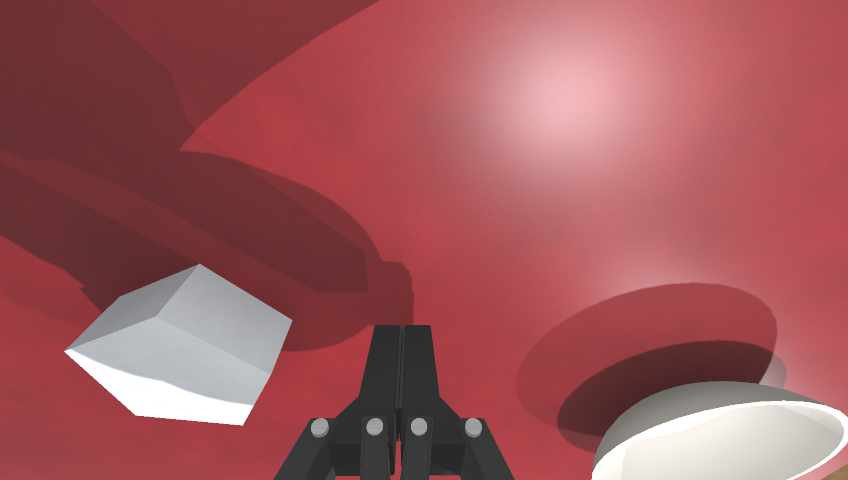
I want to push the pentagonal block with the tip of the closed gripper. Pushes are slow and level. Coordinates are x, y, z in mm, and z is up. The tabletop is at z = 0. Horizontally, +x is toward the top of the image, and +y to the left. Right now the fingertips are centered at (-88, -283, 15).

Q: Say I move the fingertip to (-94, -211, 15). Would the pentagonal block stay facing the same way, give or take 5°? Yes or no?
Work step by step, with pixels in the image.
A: The push goes from (403, 342) to (222, 353).
In the image, it goes mostly left.
The center of mass is at (196, 351). Projected to the push's height, it's at (193, 356).
The push's line passes through the center of mass.
Pushing left, through the center of mass, slides it with almost no turn.
Answer: Yes

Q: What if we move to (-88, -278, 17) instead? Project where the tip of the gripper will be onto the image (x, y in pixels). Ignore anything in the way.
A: (391, 346)
